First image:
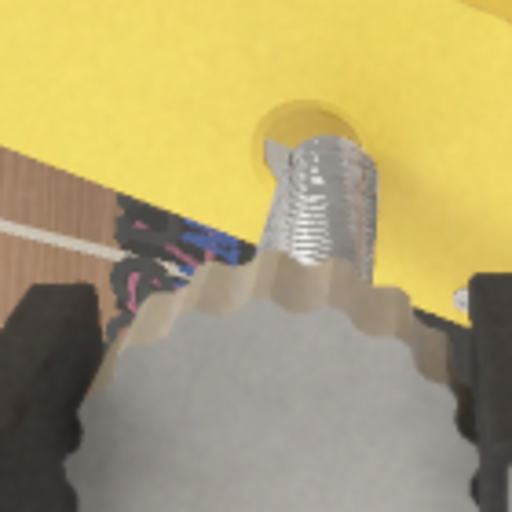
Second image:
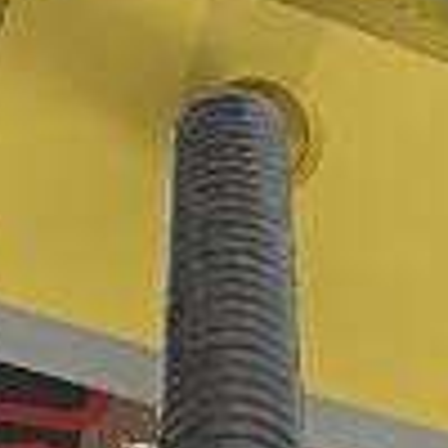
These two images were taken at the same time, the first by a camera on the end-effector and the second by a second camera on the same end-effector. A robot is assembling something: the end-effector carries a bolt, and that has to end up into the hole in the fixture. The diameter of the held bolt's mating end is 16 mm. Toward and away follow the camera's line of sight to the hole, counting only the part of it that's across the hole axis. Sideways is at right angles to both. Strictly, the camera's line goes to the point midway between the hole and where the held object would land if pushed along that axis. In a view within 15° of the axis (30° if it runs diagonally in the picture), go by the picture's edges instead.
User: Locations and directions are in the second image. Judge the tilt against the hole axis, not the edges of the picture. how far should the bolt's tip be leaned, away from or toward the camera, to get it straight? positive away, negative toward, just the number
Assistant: +7°
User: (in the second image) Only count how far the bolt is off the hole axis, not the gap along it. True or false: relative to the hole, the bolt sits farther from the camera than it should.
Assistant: False
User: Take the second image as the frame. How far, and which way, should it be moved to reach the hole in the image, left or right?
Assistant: 2.2 mm right
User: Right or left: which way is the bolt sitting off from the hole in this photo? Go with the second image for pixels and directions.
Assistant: left
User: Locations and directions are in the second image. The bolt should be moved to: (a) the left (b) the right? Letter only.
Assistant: b
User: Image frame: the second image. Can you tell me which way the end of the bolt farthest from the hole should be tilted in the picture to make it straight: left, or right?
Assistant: Right
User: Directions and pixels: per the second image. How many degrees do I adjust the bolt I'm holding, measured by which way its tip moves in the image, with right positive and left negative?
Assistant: -13°
